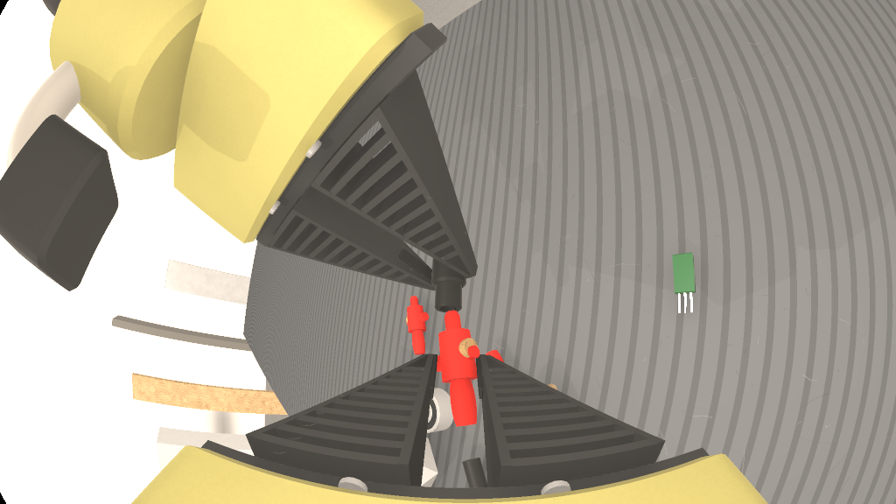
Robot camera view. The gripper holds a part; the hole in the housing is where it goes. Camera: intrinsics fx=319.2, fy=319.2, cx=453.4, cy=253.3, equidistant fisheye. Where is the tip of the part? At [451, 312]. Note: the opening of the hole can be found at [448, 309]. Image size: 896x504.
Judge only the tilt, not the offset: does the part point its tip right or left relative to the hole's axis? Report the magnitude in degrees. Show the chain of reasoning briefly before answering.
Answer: Tip at [451, 312]
30 mm back along its center line: [462, 395]
If it were straight, that would be at [449, 395]
The difference has a component of 12.5 px right
At about 2.99 px/mm, that's 12.5 / 2.99 = 4.2 mm
Its rear end leans asin(4.2 / 30) = 8° that way, so its tip points left
Answer: left, 8°
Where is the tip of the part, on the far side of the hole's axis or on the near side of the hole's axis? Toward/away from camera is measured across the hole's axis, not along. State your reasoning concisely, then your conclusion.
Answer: Tip at [451, 312], hole at [448, 309]
Gap along the axis ≈ 0.4 mm
Pushed straight in, it lands at [451, 311]
Its miss has a component of 2.0 px to the far side
Scale that way ≈ 0.84 px/mm
Offset = 2.0 / 0.84 = 2.4 mm
Answer: far side
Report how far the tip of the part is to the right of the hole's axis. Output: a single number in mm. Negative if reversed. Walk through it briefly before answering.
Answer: Tip at [451, 312], hole at [448, 309]
Gap along the axis ≈ 0.4 mm
Pushed straight in, it lands at [451, 311]
Its miss has a component of 3.4 px right
Scale that way ≈ 2.8 px/mm
Offset = 3.4 / 2.8 = 1.2 mm
Answer: 1.2
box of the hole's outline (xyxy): [439, 306, 457, 311]
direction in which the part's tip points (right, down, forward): [-0.12, -0.87, 0.48]
